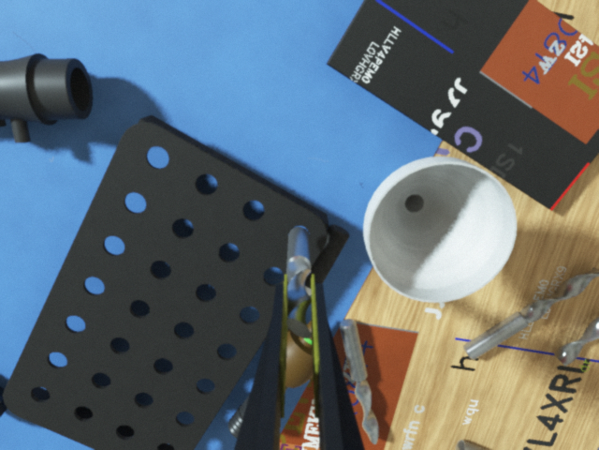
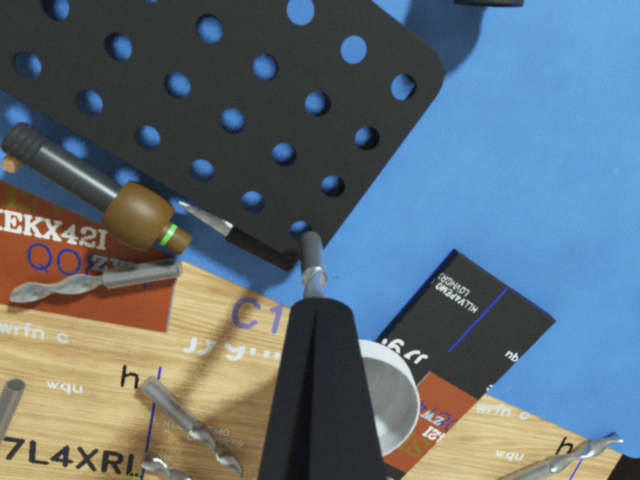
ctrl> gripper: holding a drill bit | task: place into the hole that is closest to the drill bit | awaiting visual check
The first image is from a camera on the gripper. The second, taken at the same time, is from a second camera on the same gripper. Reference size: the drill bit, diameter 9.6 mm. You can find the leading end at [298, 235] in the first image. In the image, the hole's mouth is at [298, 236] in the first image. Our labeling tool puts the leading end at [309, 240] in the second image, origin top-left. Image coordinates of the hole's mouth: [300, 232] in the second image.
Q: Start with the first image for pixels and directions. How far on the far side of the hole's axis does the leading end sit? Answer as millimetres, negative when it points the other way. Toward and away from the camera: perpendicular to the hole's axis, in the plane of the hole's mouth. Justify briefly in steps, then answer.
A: The first image: leading end at [298, 235], hole at [298, 236]
The second image: leading end at [309, 240], hole at [300, 232]
Let g be the gap along the axis, d the offset away from the first image's camera, and s the offset to the right in the first image
s ≈ -0.1 mm
In the first image it looks -0.1 mm out along the axis: 0.34 g + 0.94 d = -0.1
In the second image it looks 4.0 mm out along the axis: 0.37 g - 0.12 d + 0.92 s = 4.0
Solving: g = 9.9 mm, d = -3.7 mm
So: -3.7
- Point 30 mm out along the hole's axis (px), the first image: [298, 259]
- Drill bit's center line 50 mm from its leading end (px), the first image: [298, 281]
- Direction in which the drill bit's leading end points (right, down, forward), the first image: [0.00, -0.32, 0.95]
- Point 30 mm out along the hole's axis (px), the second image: [303, 260]
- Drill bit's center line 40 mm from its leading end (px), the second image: [315, 283]
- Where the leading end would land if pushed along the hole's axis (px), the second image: [308, 232]
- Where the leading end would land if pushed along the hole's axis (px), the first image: [298, 229]
